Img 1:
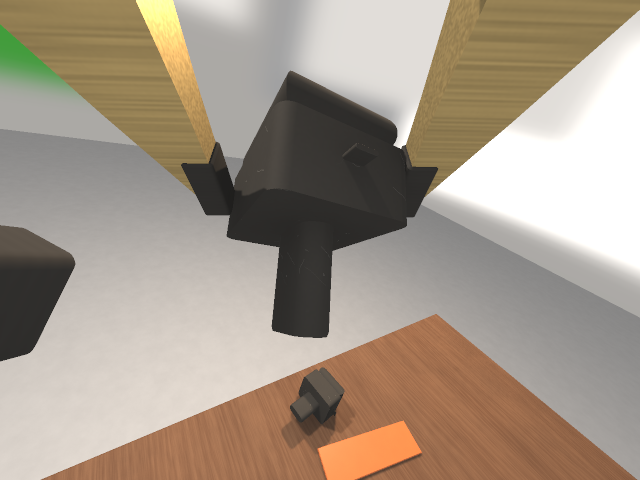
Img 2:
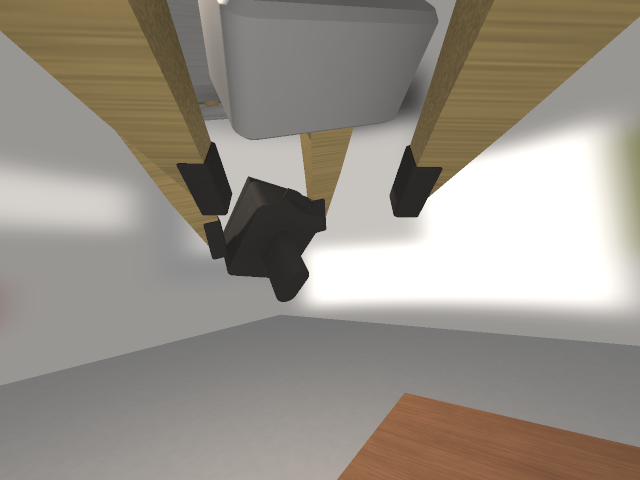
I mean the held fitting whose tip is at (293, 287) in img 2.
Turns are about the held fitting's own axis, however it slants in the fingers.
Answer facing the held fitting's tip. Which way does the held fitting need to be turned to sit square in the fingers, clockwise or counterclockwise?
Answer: Counterclockwise
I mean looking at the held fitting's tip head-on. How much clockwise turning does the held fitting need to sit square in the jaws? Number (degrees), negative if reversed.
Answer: -27
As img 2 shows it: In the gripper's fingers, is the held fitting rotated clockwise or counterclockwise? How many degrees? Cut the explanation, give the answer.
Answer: 27° clockwise
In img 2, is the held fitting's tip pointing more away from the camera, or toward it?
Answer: Toward
